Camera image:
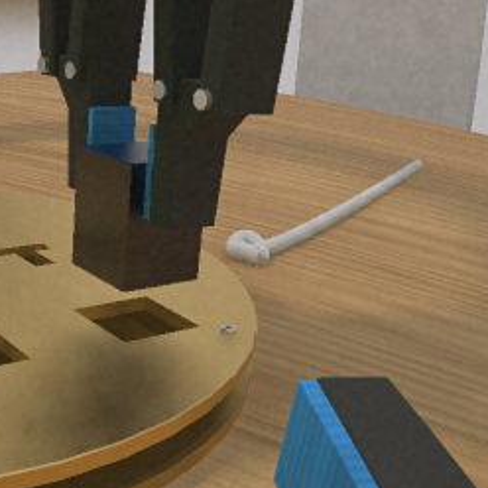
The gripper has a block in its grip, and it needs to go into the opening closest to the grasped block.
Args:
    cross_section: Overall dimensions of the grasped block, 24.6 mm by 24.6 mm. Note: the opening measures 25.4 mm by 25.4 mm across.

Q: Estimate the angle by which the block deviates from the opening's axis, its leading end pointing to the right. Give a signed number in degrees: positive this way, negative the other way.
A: 0
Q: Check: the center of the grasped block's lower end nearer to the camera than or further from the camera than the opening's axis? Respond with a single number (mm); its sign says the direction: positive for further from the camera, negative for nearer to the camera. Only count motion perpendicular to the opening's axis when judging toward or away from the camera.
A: 1.5
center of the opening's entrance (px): (136, 317)
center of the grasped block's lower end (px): (133, 272)
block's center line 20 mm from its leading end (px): (139, 201)
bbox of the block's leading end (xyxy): [74, 255, 194, 292]
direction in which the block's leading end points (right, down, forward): [-0.04, 0.91, 0.42]
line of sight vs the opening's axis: 68°
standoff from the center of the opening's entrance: 12.5 mm
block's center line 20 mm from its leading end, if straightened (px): (139, 201)
